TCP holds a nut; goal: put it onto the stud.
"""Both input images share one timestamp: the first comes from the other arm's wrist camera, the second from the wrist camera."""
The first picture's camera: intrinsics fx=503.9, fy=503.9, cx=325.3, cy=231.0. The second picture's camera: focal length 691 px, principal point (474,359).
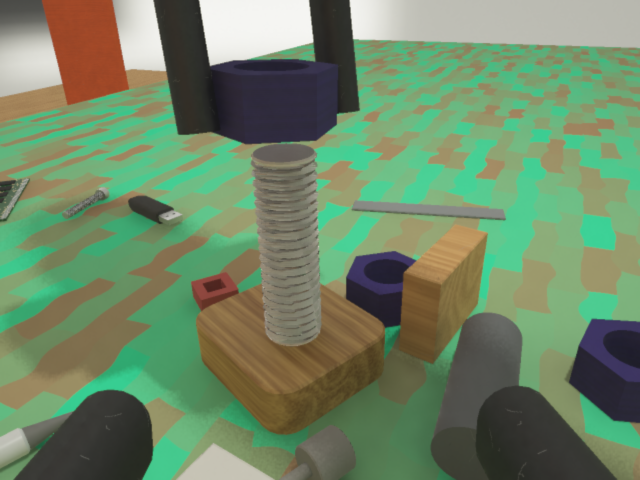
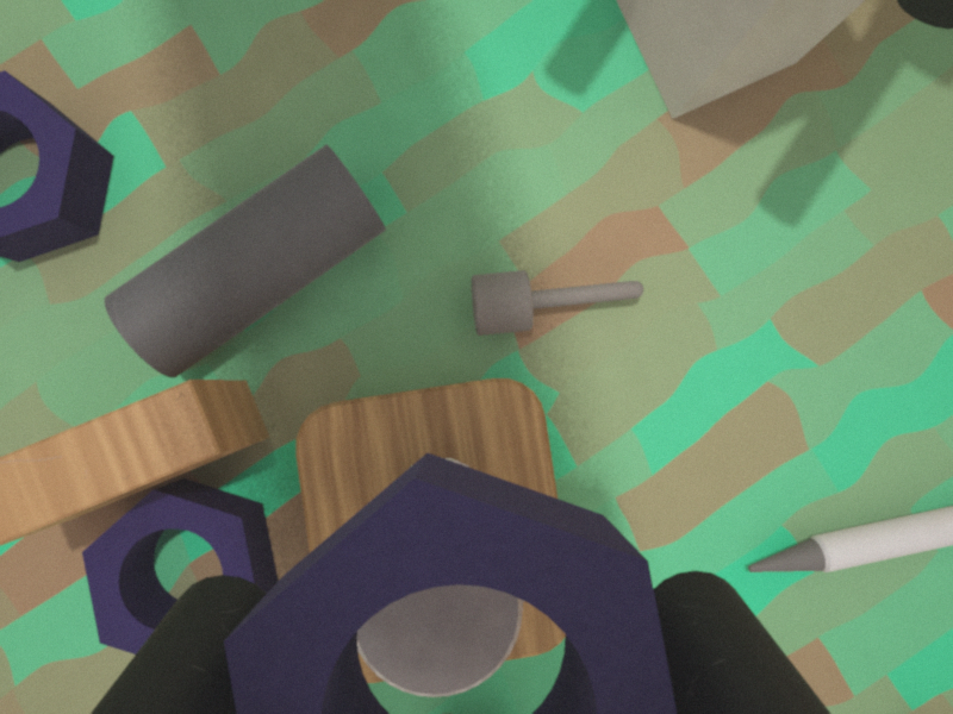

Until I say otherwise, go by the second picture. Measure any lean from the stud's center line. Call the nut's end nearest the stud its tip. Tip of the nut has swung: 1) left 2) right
2

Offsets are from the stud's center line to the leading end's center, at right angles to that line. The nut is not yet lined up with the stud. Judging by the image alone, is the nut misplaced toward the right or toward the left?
Toward the right

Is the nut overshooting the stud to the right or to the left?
right

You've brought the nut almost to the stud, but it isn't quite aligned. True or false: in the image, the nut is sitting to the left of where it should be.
False
